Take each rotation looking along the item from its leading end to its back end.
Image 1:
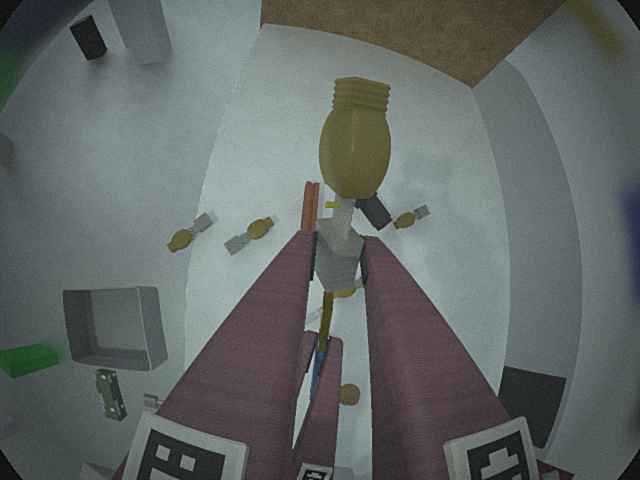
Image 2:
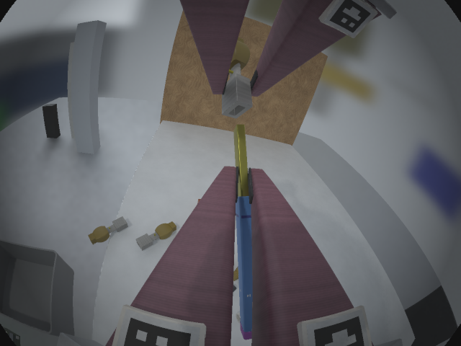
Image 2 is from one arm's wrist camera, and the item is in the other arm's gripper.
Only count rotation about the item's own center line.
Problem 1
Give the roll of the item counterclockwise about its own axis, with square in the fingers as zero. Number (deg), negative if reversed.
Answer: -22
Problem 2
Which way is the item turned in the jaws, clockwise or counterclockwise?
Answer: Clockwise
